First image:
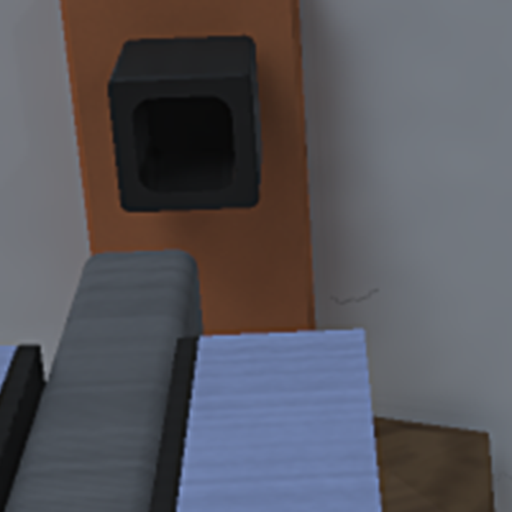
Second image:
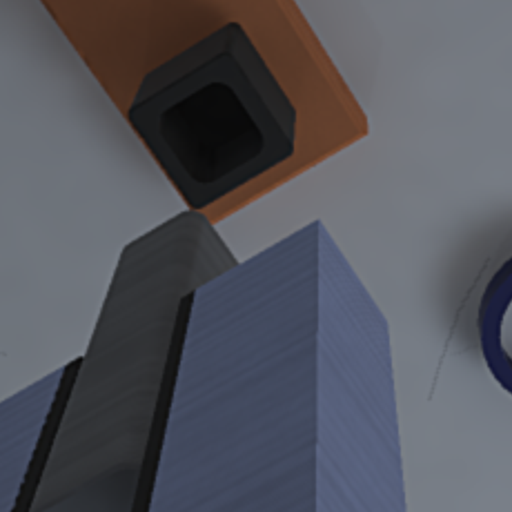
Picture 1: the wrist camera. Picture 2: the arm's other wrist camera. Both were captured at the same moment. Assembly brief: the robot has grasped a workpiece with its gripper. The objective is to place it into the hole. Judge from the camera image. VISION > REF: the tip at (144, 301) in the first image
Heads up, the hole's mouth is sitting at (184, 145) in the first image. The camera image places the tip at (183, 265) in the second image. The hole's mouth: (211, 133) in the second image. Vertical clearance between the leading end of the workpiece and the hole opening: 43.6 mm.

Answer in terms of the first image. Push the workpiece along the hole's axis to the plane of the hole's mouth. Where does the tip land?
(179, 143)

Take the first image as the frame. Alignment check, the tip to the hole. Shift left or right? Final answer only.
Right

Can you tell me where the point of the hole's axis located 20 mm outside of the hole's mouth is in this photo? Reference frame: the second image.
(198, 186)

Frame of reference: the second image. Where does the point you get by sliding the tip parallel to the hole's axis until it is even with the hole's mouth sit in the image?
(215, 132)

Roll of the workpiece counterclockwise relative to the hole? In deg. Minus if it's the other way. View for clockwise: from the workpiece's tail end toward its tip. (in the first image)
0

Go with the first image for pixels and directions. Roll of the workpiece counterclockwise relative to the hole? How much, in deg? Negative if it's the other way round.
0

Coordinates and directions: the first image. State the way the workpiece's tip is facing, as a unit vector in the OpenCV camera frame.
[-0.06, -0.45, 0.89]

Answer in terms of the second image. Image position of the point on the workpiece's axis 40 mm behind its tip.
(131, 482)

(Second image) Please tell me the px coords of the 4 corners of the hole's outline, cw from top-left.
(150, 119), (223, 75), (271, 147), (199, 189)

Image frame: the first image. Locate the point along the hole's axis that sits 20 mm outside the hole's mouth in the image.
(171, 207)
